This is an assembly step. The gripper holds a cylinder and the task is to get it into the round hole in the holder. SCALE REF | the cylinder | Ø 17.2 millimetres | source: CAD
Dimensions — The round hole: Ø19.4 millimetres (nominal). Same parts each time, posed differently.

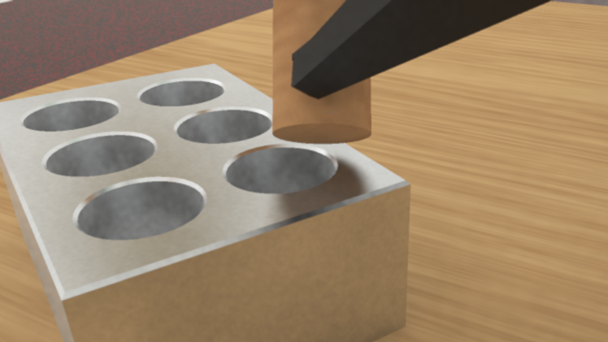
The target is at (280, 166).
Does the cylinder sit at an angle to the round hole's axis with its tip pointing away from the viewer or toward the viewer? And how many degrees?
Toward, 34.9°
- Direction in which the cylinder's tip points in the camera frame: [0.01, 1.00, -0.10]

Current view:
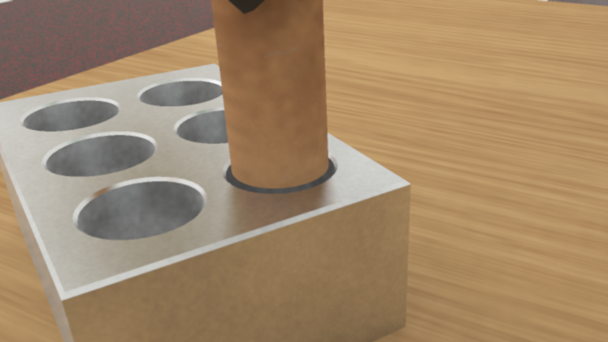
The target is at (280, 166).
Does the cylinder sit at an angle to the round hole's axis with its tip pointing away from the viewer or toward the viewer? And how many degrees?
0.0°
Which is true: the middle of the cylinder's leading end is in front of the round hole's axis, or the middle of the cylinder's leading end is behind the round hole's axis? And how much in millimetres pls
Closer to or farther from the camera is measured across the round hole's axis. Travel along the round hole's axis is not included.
0.0 mm
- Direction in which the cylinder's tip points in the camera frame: [0.01, 0.87, 0.49]

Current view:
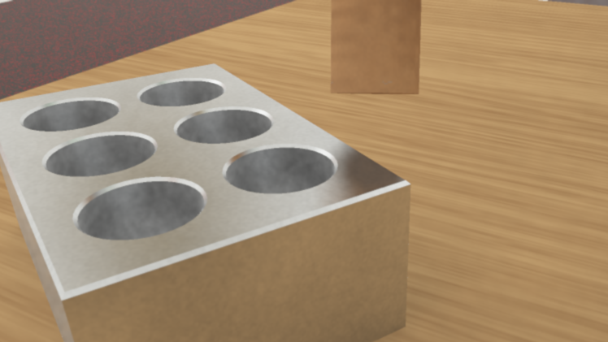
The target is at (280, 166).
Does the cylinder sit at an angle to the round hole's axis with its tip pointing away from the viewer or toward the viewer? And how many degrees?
Toward, 20.0°
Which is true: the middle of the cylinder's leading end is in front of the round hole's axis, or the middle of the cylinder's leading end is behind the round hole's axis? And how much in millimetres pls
Behind, 15.5 mm
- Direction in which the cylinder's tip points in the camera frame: [-0.01, 0.99, 0.16]

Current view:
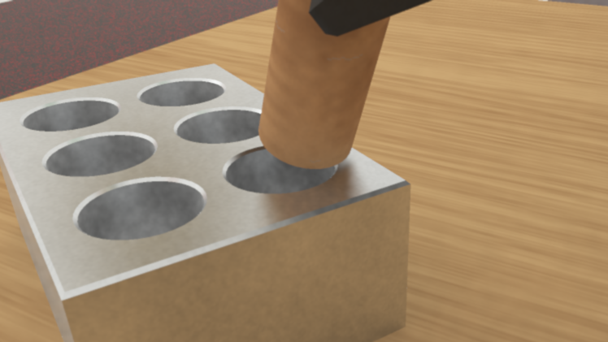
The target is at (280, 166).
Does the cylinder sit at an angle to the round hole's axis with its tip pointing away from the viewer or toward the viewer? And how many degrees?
Away, 17.6°
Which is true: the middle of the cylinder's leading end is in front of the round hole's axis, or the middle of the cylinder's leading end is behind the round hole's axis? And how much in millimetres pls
Behind, 4.3 mm
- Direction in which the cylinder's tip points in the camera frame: [-0.23, 0.68, 0.69]

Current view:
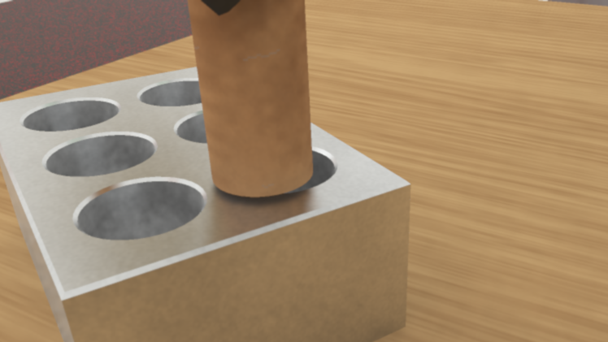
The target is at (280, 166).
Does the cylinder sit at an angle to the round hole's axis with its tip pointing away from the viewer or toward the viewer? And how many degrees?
0.0°
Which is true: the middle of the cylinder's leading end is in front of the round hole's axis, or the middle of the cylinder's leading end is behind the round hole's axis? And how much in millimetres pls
In front, 3.8 mm
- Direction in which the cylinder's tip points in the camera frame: [0.01, 0.87, 0.49]
